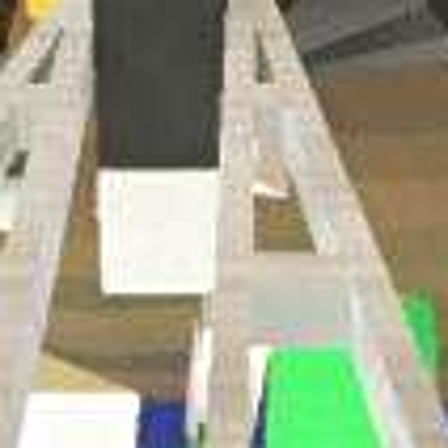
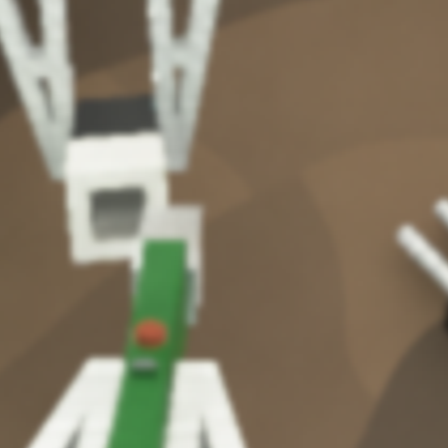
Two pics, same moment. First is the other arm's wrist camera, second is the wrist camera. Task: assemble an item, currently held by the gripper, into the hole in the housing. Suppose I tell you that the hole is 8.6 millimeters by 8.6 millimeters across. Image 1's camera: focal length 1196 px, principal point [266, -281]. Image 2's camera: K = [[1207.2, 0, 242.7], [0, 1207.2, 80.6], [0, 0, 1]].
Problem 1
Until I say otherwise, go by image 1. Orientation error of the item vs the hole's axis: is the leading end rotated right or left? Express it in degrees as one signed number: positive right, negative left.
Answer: 7
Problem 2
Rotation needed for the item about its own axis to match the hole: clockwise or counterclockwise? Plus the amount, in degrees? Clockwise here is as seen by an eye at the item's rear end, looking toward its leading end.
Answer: Counterclockwise, 3°
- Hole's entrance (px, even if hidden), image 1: [171, 251]
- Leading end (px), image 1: [236, 307]
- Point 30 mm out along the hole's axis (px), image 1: [175, 447]
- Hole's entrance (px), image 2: [118, 214]
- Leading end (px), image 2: [174, 230]
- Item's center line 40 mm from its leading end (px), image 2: [149, 396]
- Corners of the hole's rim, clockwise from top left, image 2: [87, 189], [145, 184], [149, 238], [92, 243]
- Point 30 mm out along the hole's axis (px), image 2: [119, 295]
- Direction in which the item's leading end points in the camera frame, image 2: [0.02, -0.36, 0.93]
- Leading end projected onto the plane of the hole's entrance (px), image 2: [171, 210]
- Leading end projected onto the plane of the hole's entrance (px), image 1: [235, 250]
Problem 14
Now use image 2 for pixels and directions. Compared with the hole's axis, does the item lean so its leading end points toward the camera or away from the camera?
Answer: Toward
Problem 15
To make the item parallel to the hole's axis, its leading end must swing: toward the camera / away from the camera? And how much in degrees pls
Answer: Away, 7°
